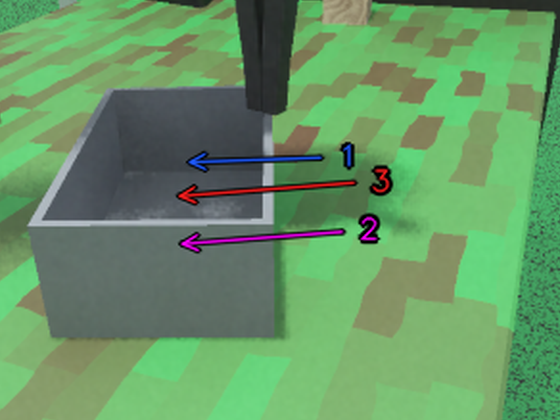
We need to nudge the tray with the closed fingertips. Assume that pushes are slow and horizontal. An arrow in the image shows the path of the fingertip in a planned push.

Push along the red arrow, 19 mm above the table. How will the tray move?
It slides, and turns counterclockwise by about 20° (seen from above).
